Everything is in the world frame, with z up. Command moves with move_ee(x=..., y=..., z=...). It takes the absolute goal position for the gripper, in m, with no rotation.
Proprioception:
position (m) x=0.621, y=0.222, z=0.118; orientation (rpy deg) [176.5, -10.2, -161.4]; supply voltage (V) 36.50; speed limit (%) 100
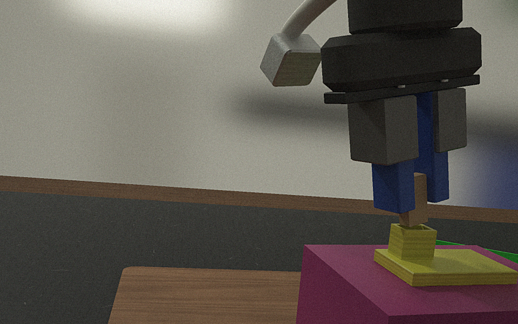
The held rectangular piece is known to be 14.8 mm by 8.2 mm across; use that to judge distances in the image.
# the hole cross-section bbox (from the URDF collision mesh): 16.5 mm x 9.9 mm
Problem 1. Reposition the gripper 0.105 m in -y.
move_ee(x=0.621, y=0.117, z=0.118)
